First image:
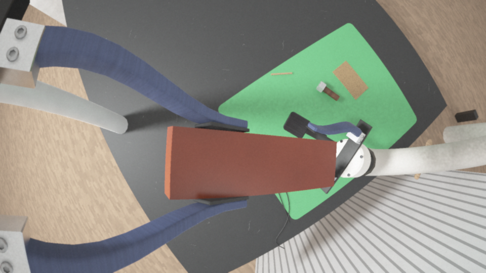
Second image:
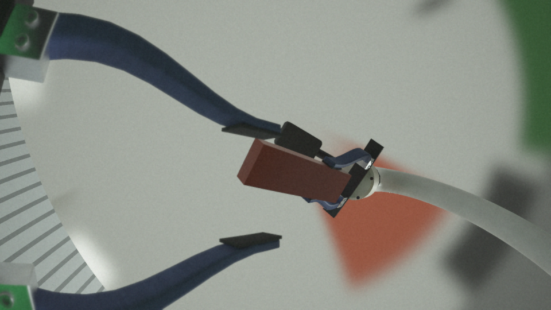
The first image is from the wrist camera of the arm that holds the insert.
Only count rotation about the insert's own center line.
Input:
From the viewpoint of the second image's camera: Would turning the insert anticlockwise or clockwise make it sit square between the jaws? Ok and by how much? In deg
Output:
6° clockwise
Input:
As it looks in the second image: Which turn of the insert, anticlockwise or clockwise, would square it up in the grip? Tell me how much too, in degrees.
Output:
6° clockwise
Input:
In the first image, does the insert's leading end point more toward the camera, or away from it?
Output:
away
